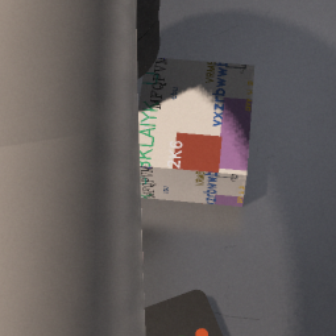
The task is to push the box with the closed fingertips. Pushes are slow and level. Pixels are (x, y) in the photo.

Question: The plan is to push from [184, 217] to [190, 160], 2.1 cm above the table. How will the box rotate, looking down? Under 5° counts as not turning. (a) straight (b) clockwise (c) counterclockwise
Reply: a
